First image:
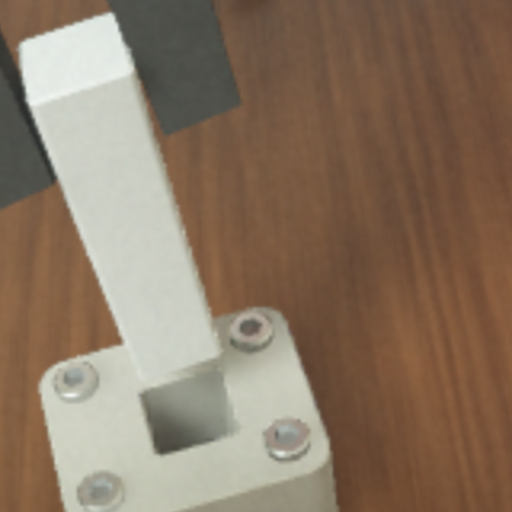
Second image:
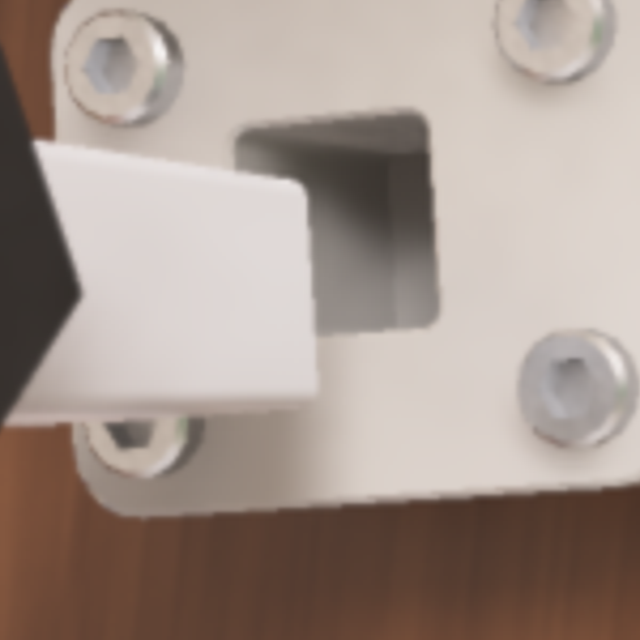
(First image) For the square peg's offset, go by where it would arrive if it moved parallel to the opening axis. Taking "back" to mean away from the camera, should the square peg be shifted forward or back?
forward
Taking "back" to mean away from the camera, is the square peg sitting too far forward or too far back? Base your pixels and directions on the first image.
too far back
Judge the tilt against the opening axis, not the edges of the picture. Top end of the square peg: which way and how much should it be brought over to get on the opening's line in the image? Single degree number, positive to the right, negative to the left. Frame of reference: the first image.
3.8°
